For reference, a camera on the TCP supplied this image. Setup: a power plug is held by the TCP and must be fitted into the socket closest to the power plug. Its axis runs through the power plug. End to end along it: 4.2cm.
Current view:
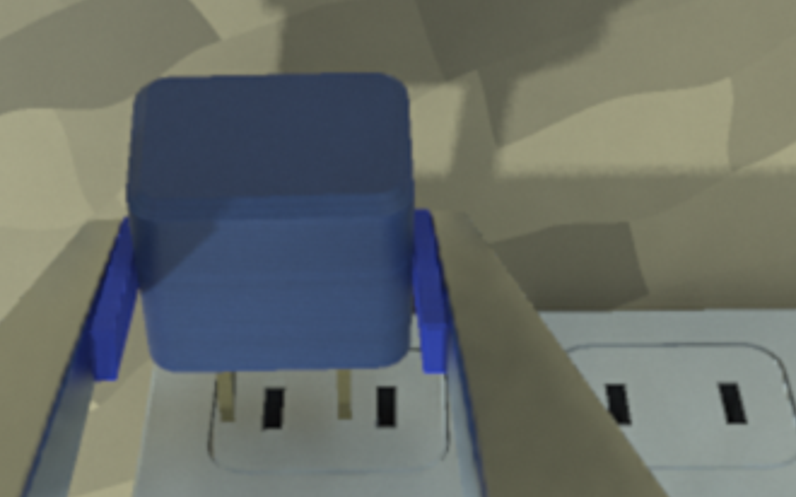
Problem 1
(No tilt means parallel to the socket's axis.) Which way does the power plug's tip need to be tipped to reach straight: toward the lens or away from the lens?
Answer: Toward the lens, by 13°.
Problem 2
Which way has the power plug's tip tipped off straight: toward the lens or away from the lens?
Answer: Away from the lens, by 13°.
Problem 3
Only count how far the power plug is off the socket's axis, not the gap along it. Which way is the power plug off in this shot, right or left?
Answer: It's off to the left.
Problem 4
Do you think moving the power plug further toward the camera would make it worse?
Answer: Yes
